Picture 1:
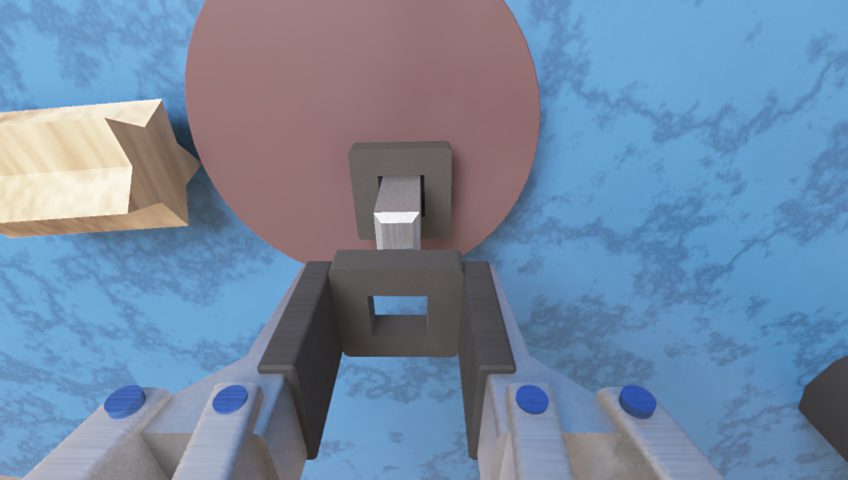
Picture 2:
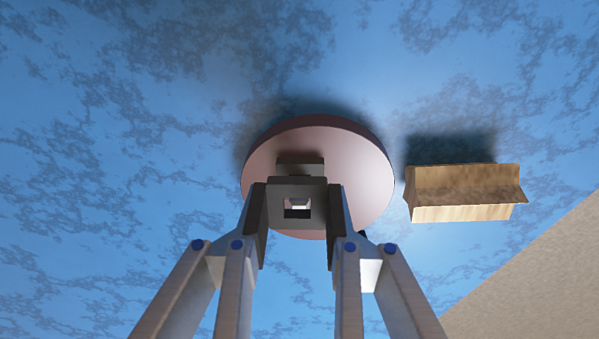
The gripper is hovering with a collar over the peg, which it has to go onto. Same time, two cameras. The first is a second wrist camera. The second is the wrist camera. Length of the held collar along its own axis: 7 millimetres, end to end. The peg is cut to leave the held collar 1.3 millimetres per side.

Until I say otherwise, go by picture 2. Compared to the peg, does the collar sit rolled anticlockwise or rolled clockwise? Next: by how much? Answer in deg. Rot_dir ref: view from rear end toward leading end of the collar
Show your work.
Across its leading end, its midline runs from x=269, y=198 to x=326, y=199
Matched to the peg, that would run from x=269, y=199 to x=326, y=198
So it's rolled about 1° clockwise
Final answer: clockwise, 1°

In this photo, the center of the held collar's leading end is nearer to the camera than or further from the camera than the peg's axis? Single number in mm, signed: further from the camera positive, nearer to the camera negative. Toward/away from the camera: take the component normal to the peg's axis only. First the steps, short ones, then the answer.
Picture 2: leading end at x=297, y=198, peg at x=299, y=210
Picture 1: leading end at x=400, y=295, peg at x=397, y=236
Let g be the gap along the axis, d the offset away from picture 2's camera, and s the offset to the right in picture 2
s ≈ -1.2 mm
In picture 2 it looks -5.9 mm out along the axis: 0.73 g + 0.69 d = -5.9
In picture 1 it looks 14.9 mm out along the axis: 0.5 g - 0.86 d + 0.08 s = 14.9
Solving: g = 5.4 mm, d = -14.3 mm
Final answer: -14.3

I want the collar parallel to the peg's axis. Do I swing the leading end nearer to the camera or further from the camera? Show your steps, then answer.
Leading end at x=297, y=198
10 mm back along its center line: x=296, y=212
If it were straight, that would be at x=296, y=213
The difference has a component of 1.1 px nearer to the camera
At about 1.41 px/mm, that's 1.1 / 1.41 = 0.8 mm
Its rear end leans asin(0.8 / 10) = 5° that way, so its leading end points further from the camera
Final answer: nearer

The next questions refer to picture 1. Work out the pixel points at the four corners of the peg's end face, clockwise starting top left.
x=381, y=223, x=411, y=222, x=412, y=248, x=383, y=249

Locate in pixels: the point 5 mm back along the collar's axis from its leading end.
x=399, y=309

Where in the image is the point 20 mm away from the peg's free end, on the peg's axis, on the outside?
x=391, y=285

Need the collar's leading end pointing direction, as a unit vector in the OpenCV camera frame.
[0.01, -0.57, 0.82]

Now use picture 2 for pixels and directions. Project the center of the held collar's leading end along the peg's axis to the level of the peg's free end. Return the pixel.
x=297, y=191

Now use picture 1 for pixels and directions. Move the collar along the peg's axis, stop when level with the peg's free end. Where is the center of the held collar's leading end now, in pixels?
x=401, y=282
